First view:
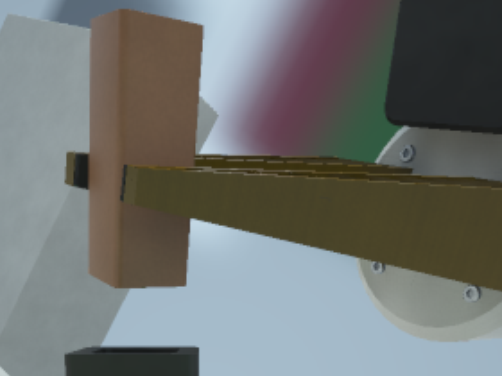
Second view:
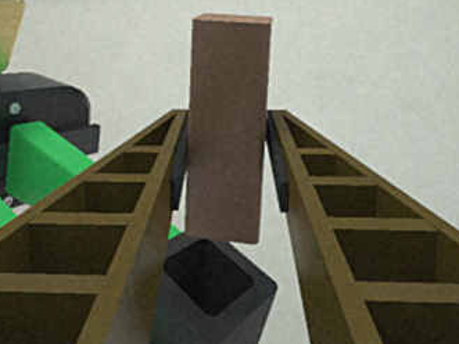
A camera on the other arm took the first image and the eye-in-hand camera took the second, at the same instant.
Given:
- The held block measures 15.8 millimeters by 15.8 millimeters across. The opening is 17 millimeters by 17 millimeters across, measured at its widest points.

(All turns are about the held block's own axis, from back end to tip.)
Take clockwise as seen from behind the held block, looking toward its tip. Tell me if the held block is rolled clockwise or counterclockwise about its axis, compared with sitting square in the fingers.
clockwise

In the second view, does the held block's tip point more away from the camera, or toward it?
away

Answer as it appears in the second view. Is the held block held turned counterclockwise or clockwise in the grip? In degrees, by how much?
clockwise, 6.6 degrees

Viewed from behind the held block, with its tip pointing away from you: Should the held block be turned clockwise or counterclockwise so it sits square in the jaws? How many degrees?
counterclockwise, 6.6 degrees

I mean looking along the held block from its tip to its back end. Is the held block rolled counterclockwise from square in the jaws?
yes
